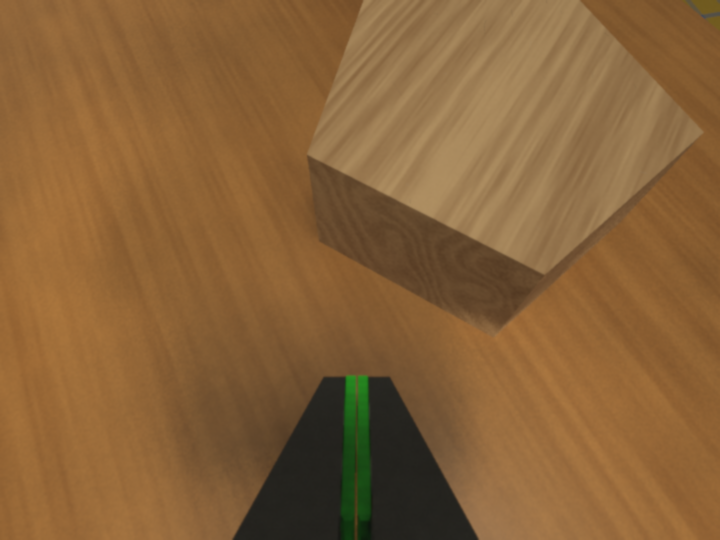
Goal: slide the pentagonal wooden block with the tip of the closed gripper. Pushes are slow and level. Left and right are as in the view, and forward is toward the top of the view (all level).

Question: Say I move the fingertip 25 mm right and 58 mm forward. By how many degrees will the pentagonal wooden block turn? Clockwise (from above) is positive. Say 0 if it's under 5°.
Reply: 0

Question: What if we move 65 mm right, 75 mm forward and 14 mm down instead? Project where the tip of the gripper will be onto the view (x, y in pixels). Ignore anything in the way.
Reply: (596, 135)
